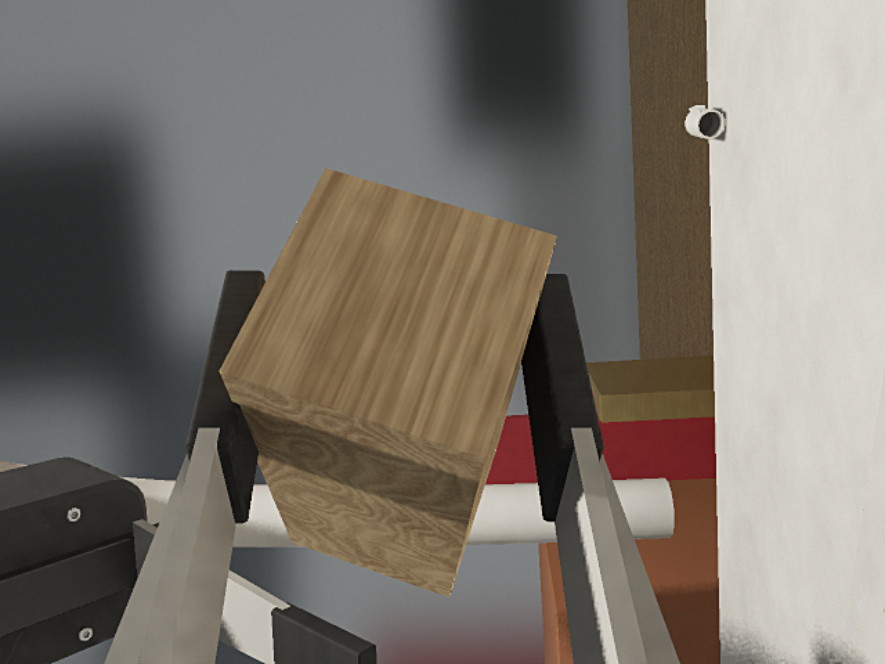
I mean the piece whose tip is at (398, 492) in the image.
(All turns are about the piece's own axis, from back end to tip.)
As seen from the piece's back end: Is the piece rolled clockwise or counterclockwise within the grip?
Clockwise
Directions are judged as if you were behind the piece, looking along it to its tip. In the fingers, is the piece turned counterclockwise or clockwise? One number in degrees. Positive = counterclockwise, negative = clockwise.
-19
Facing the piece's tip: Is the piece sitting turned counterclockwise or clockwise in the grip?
Counterclockwise
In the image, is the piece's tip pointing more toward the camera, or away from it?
Away
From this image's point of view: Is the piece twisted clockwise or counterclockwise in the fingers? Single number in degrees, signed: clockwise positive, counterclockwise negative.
+19
